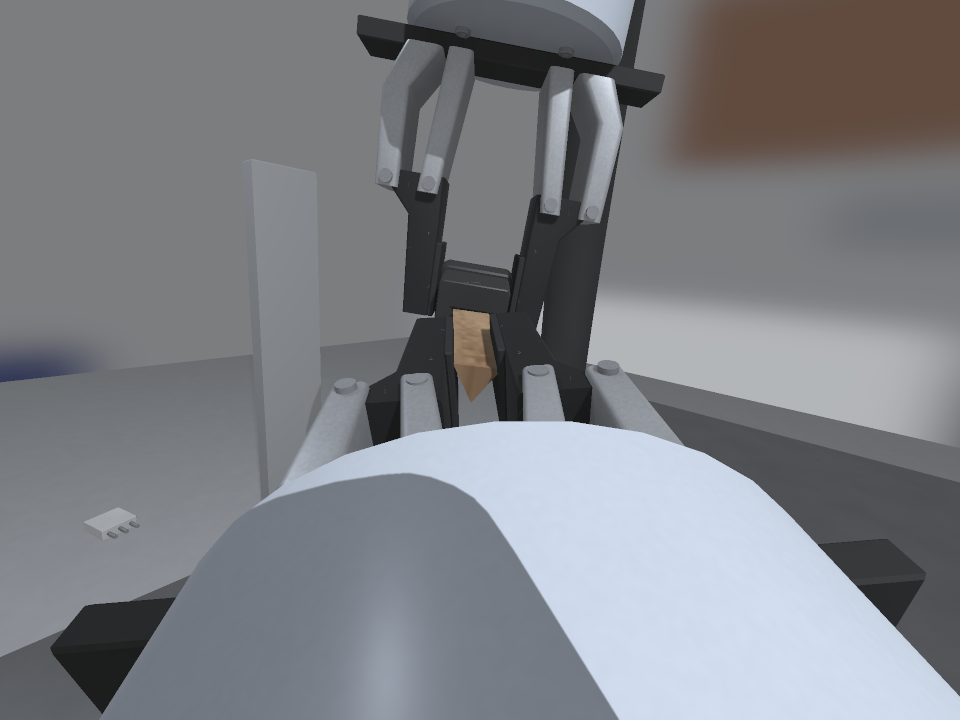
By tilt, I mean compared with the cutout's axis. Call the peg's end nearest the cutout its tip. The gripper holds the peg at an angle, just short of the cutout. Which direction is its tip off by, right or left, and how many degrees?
Left, 5 degrees
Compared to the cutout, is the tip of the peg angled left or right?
Left.
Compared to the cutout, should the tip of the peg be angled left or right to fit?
Right.
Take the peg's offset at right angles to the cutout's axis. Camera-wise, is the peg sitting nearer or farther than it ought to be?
nearer
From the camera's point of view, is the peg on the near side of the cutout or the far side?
The near side.
